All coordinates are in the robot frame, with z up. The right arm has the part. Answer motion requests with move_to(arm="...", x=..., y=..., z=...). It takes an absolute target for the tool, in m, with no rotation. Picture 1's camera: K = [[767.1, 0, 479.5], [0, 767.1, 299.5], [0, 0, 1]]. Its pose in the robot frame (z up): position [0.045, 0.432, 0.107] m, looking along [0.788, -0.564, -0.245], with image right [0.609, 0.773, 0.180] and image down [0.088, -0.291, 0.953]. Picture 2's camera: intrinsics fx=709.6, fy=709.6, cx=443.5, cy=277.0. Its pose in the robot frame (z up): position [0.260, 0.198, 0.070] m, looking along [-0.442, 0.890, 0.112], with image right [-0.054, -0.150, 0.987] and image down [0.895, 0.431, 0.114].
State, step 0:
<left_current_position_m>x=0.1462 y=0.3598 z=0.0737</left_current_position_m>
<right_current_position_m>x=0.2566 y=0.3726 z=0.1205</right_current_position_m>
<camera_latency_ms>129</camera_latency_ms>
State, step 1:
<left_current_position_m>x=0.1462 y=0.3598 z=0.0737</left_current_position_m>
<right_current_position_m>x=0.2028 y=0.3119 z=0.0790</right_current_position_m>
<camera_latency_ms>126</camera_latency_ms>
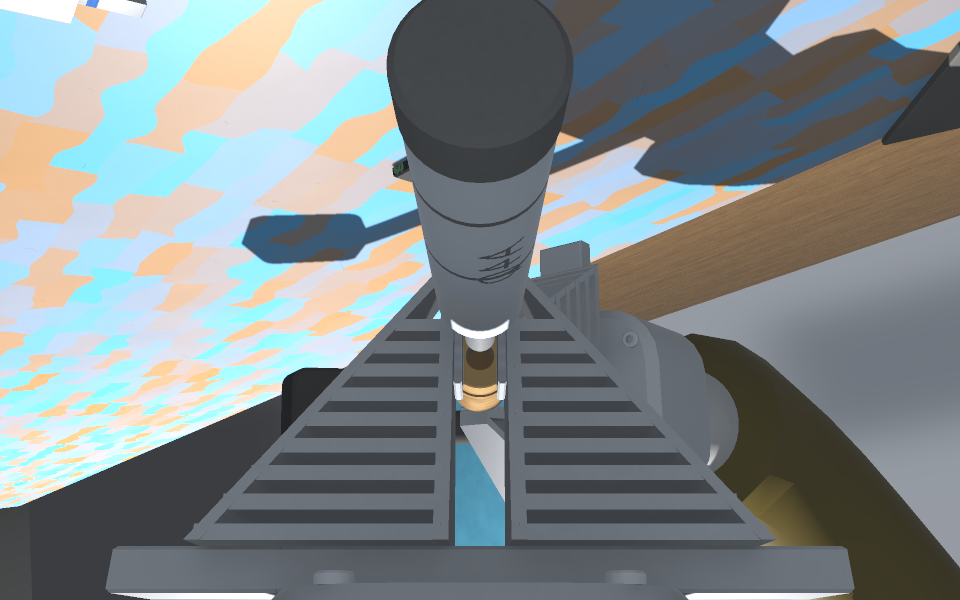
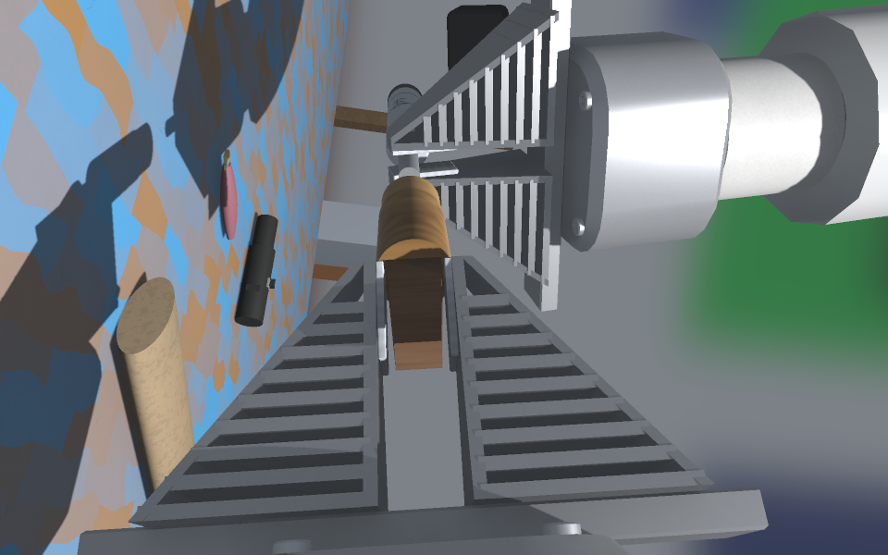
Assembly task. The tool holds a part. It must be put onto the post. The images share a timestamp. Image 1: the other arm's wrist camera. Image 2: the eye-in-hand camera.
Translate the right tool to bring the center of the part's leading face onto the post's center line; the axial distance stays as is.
move_to(arm="right", x=0.2028, y=0.3119, z=0.0790)
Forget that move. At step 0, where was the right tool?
x=0.2566 y=0.3726 z=0.1205
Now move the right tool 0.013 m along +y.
move_to(arm="right", x=0.2028, y=0.3249, z=0.0790)
